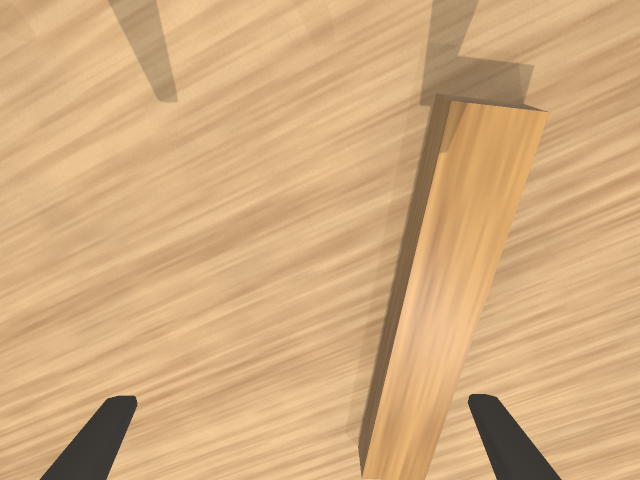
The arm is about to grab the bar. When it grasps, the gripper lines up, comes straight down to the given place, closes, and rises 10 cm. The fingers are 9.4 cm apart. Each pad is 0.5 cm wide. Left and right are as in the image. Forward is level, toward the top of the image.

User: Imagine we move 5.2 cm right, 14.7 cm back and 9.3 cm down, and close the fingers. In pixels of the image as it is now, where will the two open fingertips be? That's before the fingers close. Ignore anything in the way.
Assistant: (317, 454) and (465, 453)

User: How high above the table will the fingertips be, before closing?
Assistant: 0.6 cm

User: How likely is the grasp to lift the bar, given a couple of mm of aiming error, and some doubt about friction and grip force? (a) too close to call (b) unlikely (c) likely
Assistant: c

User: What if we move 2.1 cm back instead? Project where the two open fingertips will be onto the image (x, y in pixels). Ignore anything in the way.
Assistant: (150, 452) and (457, 450)

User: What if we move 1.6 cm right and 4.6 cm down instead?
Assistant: (224, 305) and (469, 305)

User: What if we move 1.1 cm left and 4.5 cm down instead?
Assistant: (150, 307) and (399, 307)

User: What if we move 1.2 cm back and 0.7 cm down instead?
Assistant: (152, 411) and (455, 409)

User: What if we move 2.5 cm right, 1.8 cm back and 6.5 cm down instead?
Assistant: (256, 314) and (469, 314)

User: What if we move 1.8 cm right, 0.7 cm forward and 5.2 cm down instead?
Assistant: (229, 282) and (472, 282)

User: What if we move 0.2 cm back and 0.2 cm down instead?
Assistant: (141, 399) and (465, 397)
